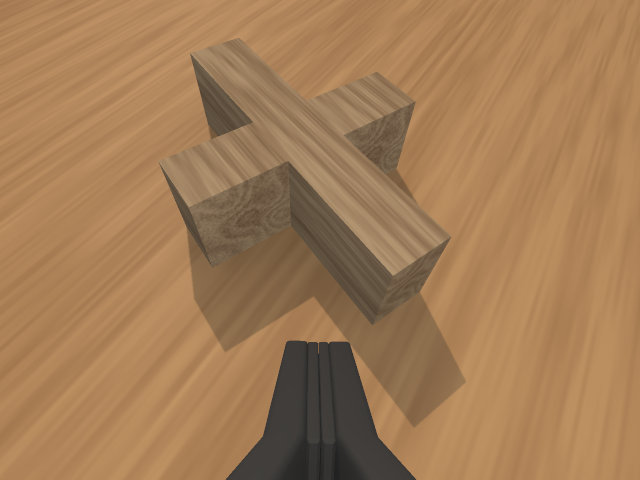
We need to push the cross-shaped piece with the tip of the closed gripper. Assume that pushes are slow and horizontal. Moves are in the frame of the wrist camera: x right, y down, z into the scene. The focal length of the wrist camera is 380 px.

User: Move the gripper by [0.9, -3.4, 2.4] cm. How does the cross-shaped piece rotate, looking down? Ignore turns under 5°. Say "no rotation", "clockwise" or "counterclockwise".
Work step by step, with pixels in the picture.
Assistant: The push goes from [316, 382] to [346, 244].
In the picture, it goes mostly up.
The center of mass is at [298, 165]. Projected to the push's height, it's at [298, 178].
The push's line passes right of the center of mass.
Pushing up, right of the center of mass, turns it counterclockwise.
Answer: counterclockwise
